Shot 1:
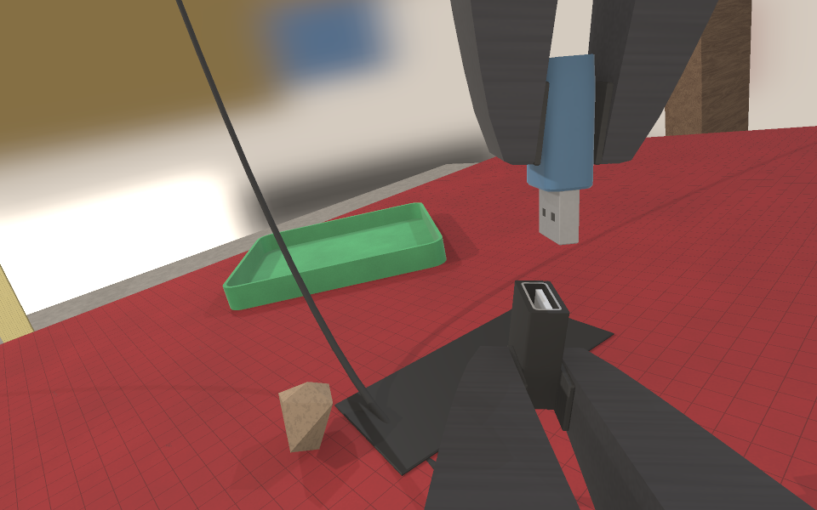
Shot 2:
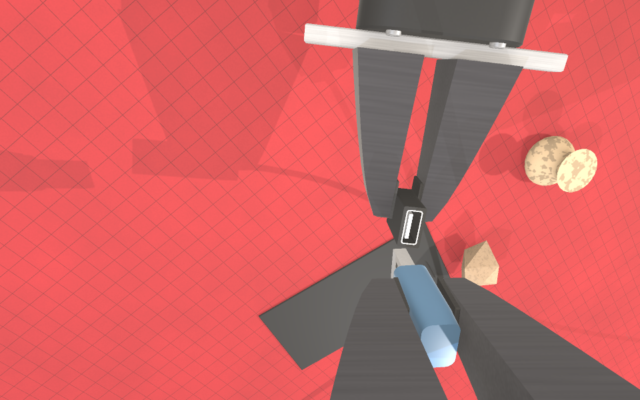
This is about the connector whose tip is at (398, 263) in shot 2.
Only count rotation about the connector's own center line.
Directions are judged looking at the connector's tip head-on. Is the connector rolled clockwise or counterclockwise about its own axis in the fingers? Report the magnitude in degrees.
0°
